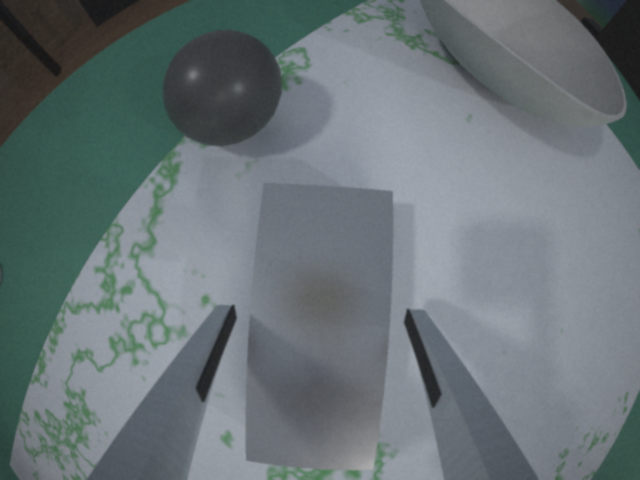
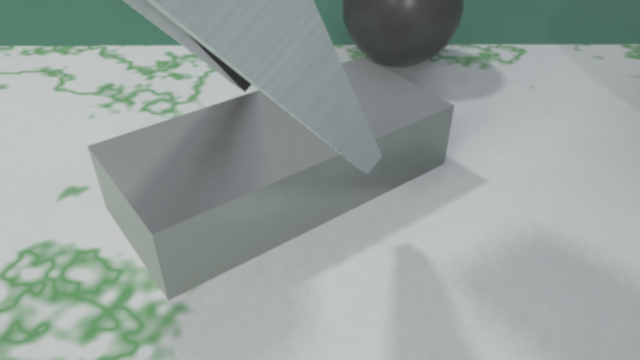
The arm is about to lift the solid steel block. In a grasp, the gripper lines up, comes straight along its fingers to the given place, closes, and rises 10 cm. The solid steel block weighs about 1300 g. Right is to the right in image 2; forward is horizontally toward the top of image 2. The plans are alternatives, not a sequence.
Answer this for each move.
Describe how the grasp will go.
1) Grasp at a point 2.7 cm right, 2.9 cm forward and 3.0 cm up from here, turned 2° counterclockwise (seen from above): The fingers miss it, and close on air.
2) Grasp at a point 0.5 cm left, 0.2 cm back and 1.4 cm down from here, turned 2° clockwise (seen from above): It's held firmly, and lifts cleanly.
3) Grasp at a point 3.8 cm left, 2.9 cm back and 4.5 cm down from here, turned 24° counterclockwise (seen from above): A finger hits the table on the way in.
